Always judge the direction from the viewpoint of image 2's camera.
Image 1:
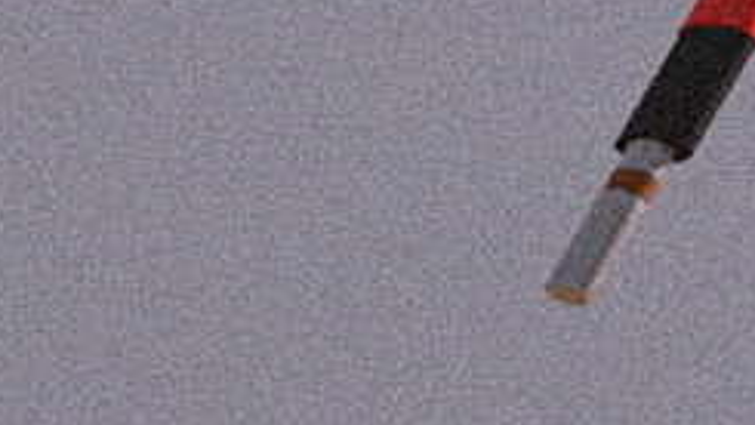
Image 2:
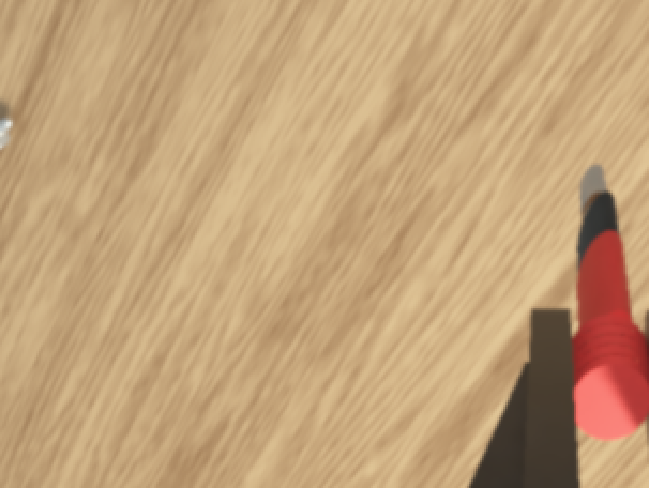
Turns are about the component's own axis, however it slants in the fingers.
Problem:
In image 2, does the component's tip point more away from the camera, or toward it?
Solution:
away
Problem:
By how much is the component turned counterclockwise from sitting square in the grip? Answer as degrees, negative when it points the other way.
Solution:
-15
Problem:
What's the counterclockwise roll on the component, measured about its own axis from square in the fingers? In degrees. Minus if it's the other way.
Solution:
-15
